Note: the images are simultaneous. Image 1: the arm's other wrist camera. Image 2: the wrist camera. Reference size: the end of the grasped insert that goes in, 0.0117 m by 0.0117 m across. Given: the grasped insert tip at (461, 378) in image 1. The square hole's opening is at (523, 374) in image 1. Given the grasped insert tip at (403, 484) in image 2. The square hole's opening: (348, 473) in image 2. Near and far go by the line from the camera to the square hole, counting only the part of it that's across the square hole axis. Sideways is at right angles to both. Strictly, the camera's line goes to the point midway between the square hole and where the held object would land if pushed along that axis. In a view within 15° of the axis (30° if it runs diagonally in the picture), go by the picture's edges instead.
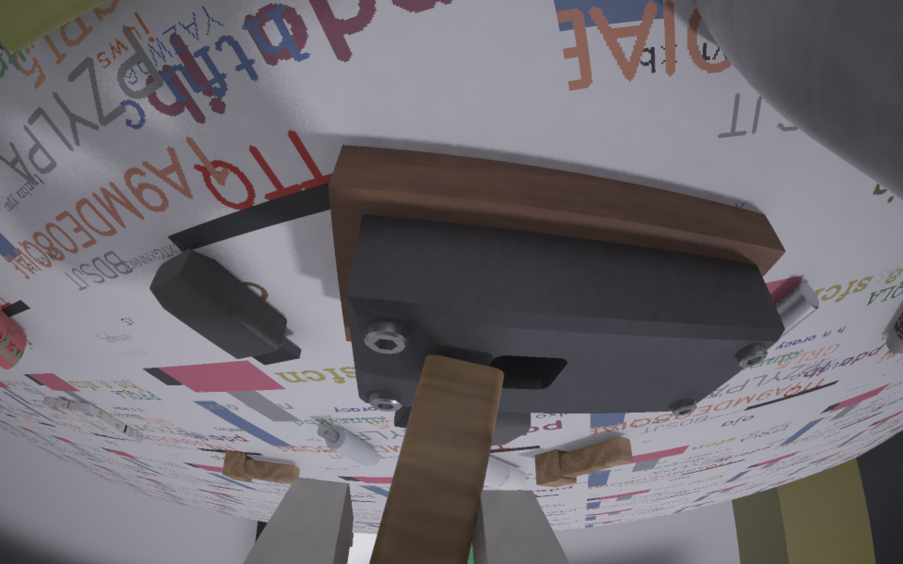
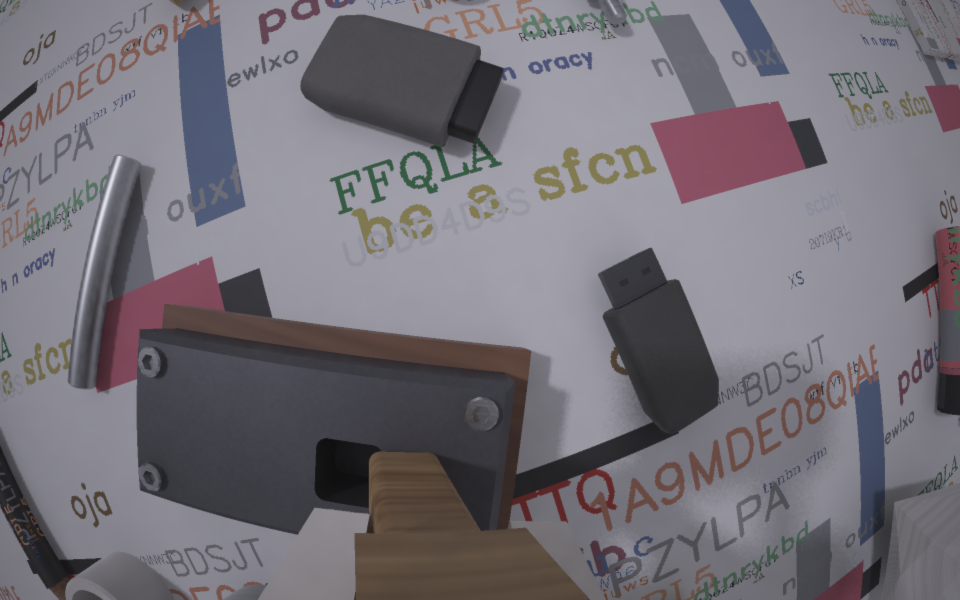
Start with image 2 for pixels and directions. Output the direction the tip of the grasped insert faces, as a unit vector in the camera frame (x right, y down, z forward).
[-0.25, 0.05, 0.97]
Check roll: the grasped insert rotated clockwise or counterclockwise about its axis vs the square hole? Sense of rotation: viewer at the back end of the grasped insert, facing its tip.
Counterclockwise
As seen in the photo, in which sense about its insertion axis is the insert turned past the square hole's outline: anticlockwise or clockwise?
anticlockwise
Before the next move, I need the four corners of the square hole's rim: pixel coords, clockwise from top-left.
(316, 436), (384, 446), (379, 509), (314, 499)
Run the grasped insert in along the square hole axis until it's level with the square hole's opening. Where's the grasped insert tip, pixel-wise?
(404, 481)
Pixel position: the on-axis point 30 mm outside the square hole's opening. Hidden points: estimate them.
(294, 555)
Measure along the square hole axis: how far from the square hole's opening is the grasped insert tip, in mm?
1.3 mm
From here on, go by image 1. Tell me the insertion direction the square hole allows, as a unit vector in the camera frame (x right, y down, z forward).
[0.02, -0.79, 0.62]
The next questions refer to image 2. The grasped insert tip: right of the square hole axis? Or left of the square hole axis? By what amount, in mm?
Right, 9.4 mm
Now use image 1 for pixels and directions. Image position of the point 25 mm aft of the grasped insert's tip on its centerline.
(424, 538)
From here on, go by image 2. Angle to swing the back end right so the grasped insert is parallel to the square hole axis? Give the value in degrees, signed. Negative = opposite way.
-10
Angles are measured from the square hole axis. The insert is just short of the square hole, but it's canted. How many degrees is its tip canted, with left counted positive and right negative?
+10°
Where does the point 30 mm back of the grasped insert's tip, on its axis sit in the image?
(431, 576)
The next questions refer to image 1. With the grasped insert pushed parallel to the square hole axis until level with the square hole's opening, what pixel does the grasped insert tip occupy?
(461, 370)
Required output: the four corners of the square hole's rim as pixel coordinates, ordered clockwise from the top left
(494, 354), (571, 358), (546, 390), (479, 387)
